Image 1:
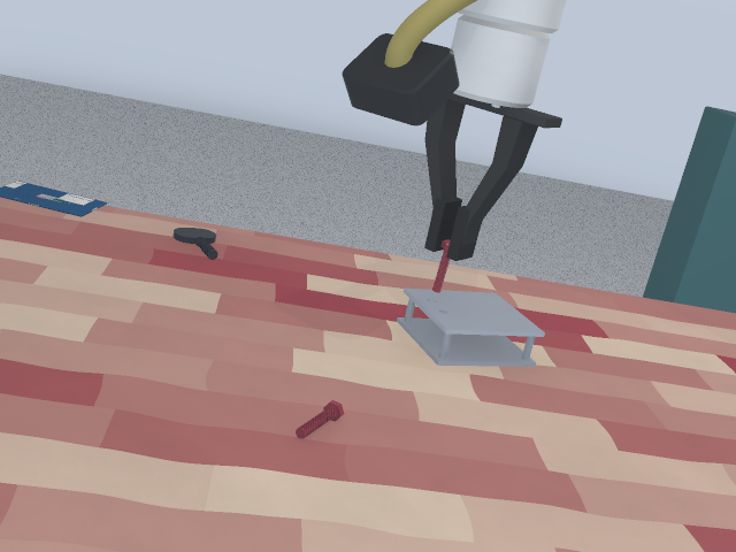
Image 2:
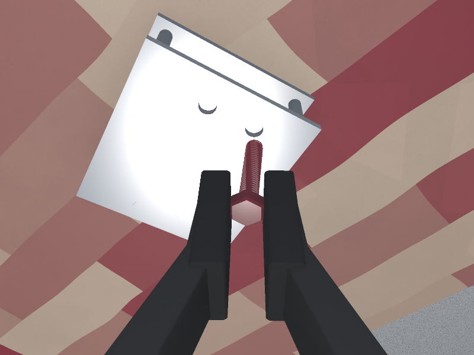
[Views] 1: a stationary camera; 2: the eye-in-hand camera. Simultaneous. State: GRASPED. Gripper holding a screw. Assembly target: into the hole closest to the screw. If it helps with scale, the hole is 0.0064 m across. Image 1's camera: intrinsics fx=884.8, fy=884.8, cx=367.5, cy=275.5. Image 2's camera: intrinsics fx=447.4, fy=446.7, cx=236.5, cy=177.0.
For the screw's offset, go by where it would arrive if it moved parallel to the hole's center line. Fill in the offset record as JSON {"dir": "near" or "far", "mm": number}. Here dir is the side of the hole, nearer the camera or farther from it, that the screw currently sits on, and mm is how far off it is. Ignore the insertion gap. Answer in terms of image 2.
{"dir": "far", "mm": 2.6}
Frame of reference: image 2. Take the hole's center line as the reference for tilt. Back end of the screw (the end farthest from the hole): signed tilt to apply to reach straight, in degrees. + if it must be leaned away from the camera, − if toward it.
2°
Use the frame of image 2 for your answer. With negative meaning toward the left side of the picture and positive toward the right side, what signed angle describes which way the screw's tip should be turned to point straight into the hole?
-4°
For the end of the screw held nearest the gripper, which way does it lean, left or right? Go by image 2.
left
